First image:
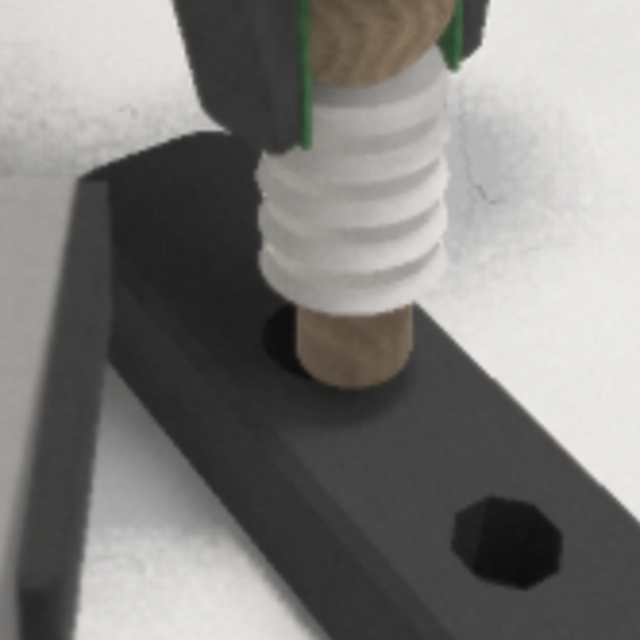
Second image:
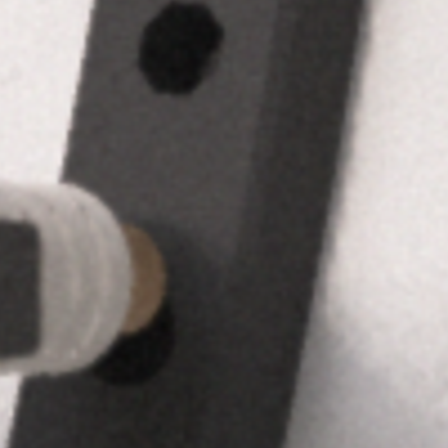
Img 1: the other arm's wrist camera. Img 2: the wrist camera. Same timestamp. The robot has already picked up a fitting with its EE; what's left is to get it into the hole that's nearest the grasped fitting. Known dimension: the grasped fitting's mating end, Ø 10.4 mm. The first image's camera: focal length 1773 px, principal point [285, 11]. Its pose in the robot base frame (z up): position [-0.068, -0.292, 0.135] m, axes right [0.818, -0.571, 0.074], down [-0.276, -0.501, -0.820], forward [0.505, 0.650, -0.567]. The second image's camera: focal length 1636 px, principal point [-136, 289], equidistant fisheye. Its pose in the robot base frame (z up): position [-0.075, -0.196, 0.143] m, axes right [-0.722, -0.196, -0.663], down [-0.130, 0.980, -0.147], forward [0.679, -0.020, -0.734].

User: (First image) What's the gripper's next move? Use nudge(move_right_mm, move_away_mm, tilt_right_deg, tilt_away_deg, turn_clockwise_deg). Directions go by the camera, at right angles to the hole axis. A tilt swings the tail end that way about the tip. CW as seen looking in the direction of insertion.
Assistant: nudge(-3.5, 3.3, 6, -6, 0)

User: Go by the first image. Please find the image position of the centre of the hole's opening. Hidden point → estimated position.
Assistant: [317, 339]

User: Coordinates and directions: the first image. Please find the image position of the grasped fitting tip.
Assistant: [353, 352]

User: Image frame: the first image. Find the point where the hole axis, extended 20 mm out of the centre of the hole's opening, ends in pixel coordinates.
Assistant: [336, 177]

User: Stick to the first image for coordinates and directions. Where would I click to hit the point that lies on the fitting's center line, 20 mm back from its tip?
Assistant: [352, 171]

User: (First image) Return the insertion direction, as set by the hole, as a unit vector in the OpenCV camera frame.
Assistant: [-0.07, 0.82, 0.57]

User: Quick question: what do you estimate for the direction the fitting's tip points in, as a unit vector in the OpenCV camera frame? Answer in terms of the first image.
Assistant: [0.02, 0.88, 0.47]

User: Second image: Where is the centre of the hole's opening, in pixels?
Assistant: [127, 332]

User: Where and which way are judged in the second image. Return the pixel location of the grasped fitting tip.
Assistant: [120, 278]

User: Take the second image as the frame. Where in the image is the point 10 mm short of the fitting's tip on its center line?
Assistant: [57, 278]

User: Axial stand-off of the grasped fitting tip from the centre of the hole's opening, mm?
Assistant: 2.2 mm

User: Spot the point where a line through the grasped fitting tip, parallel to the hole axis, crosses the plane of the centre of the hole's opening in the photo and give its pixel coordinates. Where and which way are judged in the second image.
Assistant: [132, 282]

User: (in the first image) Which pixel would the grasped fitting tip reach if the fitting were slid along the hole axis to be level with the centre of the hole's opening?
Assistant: [351, 369]
